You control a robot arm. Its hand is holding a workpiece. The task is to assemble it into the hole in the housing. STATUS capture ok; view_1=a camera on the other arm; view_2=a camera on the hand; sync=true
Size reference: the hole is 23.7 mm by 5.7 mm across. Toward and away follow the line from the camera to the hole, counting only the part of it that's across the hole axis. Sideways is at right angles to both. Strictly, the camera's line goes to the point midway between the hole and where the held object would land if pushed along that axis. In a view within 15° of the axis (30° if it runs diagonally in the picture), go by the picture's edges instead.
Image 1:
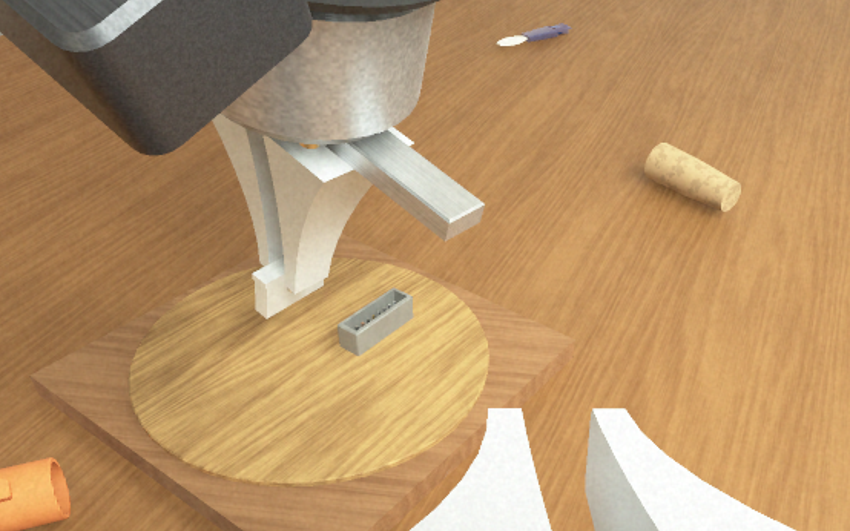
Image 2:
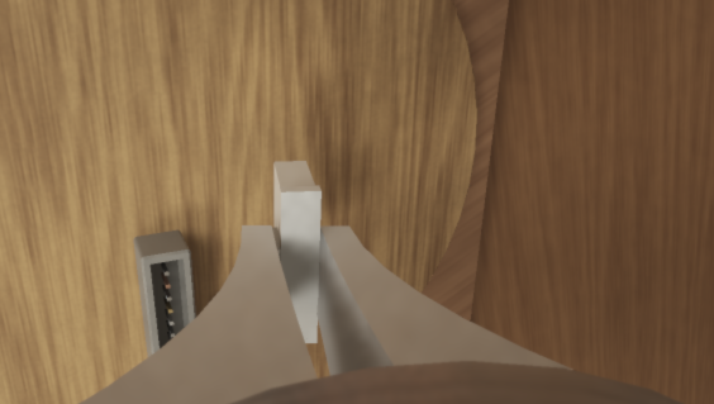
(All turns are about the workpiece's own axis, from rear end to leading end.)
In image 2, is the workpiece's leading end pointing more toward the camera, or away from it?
Away
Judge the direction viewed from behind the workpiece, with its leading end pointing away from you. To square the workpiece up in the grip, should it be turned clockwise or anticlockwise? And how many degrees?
3 degrees clockwise
